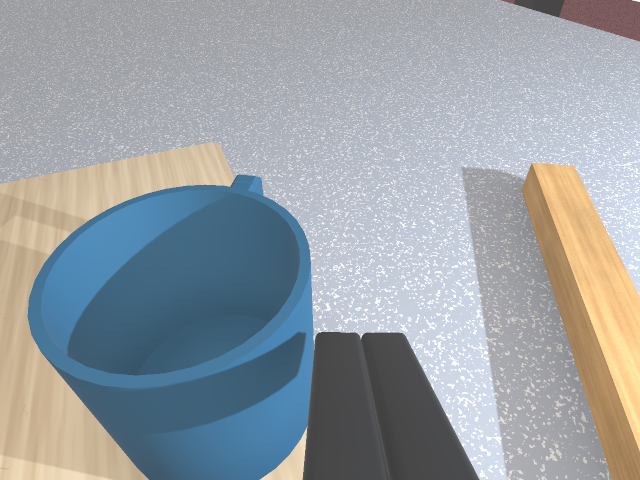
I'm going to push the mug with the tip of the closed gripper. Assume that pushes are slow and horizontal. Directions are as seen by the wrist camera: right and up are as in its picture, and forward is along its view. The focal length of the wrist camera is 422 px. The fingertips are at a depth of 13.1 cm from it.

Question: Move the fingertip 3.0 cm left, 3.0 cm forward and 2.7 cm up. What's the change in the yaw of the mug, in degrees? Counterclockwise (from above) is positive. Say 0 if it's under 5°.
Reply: 26
